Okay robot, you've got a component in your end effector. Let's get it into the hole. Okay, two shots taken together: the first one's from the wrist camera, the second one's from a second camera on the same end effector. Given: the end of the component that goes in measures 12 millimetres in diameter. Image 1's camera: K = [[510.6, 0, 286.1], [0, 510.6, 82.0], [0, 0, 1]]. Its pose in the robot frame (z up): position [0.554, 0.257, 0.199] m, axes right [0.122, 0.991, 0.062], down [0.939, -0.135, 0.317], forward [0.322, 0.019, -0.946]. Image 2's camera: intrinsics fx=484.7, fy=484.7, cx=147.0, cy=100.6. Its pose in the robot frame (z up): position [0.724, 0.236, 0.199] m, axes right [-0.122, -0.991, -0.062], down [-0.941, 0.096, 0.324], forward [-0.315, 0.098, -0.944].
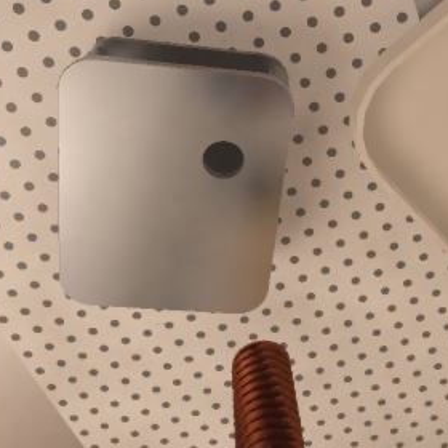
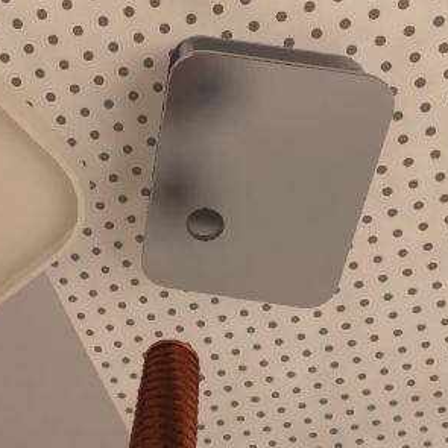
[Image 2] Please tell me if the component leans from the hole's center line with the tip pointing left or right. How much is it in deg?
4.4° right

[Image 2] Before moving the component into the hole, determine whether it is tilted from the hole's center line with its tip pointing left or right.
right

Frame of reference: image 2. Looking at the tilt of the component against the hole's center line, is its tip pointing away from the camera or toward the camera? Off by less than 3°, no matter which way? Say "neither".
neither

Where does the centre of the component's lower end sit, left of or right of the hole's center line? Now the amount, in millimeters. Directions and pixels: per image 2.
10.0 mm left

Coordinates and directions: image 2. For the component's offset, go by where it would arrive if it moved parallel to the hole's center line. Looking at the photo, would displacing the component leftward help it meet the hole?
No

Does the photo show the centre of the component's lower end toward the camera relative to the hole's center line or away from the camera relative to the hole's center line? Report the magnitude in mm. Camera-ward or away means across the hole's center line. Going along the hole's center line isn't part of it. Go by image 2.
11.6 mm toward
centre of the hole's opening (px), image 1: (223, 160)
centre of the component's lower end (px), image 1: (260, 361)
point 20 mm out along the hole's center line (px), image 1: (219, 192)
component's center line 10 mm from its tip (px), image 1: (265, 406)
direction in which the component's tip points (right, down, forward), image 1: [-0.14, -0.31, 0.94]
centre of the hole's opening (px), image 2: (205, 224)
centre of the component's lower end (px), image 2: (172, 359)
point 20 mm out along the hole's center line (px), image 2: (208, 261)
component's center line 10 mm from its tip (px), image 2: (167, 402)
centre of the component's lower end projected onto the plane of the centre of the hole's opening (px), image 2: (174, 196)
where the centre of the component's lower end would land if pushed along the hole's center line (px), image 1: (257, 189)

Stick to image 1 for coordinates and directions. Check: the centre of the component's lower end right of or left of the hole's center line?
right

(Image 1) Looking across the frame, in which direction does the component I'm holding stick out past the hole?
To the right.

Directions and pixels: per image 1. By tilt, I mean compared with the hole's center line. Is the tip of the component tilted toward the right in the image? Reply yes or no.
no
